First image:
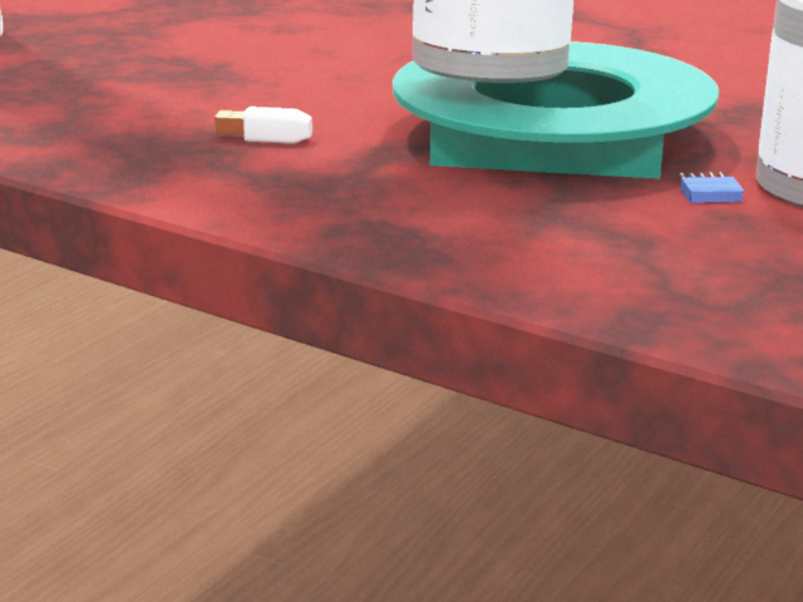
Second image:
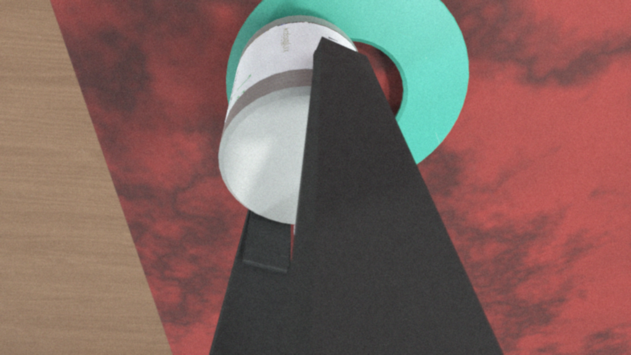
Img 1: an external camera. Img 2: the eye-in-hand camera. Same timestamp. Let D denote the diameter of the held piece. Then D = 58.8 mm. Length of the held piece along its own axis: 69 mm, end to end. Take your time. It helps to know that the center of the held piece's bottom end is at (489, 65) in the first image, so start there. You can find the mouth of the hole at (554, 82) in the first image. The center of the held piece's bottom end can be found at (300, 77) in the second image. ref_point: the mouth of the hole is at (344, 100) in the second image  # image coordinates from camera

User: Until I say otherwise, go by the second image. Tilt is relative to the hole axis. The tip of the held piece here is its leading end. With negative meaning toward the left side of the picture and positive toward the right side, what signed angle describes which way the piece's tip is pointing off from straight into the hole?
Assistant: -3°

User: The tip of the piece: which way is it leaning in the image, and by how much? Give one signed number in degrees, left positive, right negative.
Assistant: 3°
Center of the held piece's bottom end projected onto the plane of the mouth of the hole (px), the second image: (301, 69)
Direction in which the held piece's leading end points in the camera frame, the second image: [-0.07, -0.64, 0.77]

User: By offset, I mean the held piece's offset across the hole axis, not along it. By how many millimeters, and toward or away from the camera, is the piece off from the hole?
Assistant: 18.6 mm toward the camera.

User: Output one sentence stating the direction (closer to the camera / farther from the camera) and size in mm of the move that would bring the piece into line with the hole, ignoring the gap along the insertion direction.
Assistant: Move it 18.6 mm farther from the camera.
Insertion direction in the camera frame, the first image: [0.00, 0.90, 0.43]
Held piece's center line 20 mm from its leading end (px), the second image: (302, 98)
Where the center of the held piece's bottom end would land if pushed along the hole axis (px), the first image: (488, 91)
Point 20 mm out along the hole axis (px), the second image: (347, 120)
